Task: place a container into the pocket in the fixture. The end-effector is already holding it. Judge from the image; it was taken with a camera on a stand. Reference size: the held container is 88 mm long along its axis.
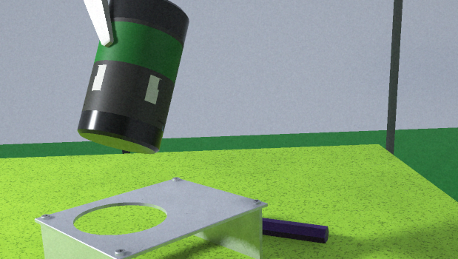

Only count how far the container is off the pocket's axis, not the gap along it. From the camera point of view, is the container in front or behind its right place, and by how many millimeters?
In front, 9 mm

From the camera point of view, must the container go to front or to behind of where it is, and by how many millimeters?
To behind, 9 mm

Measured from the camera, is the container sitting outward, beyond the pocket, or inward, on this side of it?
Inward

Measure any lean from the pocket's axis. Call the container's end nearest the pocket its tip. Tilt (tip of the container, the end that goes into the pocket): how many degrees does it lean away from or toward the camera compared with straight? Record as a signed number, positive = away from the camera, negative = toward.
-20°

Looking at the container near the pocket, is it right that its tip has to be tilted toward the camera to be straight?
No

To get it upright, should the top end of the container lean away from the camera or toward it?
toward

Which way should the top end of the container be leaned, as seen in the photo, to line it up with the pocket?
Left

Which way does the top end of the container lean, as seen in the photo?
Right

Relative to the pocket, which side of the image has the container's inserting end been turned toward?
Left

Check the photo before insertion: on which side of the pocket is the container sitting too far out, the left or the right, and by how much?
The right, 2 mm
